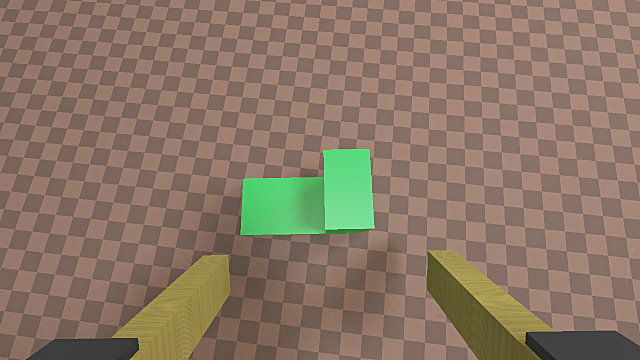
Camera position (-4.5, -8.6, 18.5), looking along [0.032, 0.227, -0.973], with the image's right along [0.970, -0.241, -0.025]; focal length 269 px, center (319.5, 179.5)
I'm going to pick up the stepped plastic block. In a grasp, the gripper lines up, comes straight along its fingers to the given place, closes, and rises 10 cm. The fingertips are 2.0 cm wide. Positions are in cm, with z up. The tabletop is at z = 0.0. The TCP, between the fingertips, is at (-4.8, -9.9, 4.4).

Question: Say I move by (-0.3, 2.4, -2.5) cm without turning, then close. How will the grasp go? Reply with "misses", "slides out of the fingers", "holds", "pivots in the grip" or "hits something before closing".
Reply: holds

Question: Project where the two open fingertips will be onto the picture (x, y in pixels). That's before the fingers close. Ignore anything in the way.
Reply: (233, 230) and (394, 226)

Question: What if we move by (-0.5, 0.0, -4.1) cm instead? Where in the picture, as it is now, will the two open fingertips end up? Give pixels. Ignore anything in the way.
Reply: (244, 268) and (396, 265)
